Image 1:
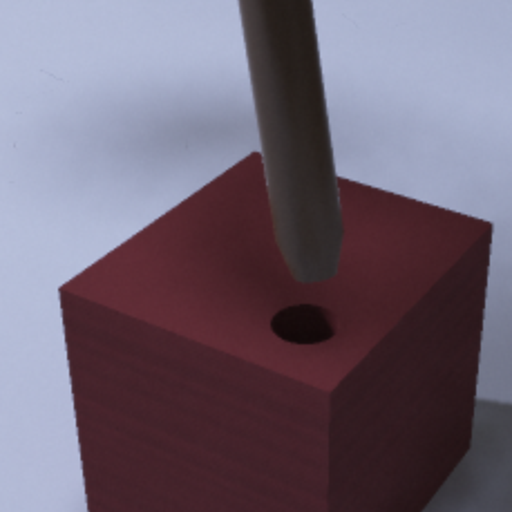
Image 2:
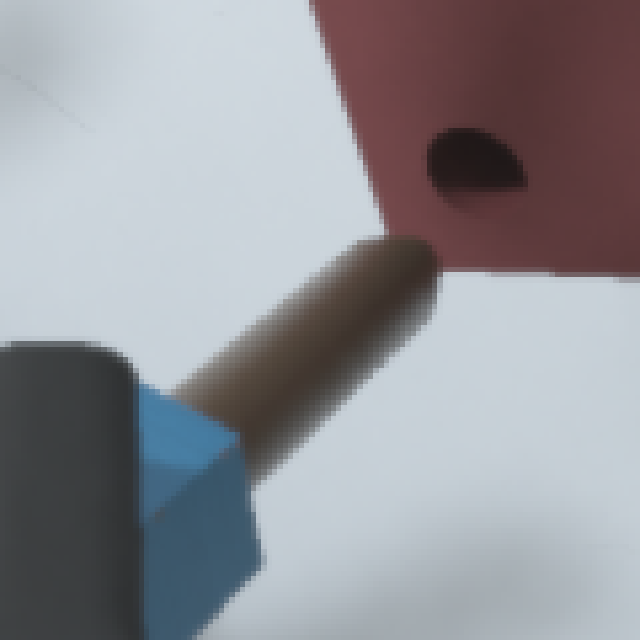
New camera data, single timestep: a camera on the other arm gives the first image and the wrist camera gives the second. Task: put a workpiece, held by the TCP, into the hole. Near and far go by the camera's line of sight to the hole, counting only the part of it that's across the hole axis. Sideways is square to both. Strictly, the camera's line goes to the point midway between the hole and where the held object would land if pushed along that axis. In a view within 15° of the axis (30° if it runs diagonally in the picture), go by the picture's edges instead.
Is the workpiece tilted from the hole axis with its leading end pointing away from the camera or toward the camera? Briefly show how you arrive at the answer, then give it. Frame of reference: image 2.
Leading end at (409, 266)
30 mm back along its center line: (252, 404)
If it were straight, that would be at (227, 495)
The difference has a component of 71.3 px toward the camera
At about 8.28 px/mm, that's 71.3 / 8.28 = 8.6 mm
Its rear end leans asin(8.6 / 30) = 17° that way, so its leading end points away from the camera
=> away
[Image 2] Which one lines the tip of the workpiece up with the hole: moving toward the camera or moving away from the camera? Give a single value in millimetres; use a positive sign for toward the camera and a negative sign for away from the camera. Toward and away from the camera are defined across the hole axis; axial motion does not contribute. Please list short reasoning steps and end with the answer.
Image 2: leading end at (409, 266), hole at (475, 173)
Image 1: leading end at (315, 275), hole at (305, 323)
Let g be the gap along the axis, d the offset away from image 2's camera, and s the offset to the right in image 2
s ≈ 0.5 mm
In image 2 it looks 9.4 mm out along the axis: 0.67 g + 0.74 d = 9.4
In image 1 it looks 6.3 mm out along the axis: 0.81 g - 0.57 d + 0.12 s = 6.3
Solving: g = 10.2 mm, d = 3.5 mm
=> 3.5
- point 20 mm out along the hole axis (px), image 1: (305, 194)
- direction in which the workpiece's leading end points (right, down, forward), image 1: [0.13, 0.94, 0.32]
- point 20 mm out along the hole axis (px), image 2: (368, 307)
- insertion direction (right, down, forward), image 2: [0.57, -0.54, 0.62]
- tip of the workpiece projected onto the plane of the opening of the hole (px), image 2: (461, 201)
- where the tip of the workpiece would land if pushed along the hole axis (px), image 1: (314, 338)
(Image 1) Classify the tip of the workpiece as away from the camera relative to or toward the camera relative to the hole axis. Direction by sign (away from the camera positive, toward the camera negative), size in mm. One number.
-3.4
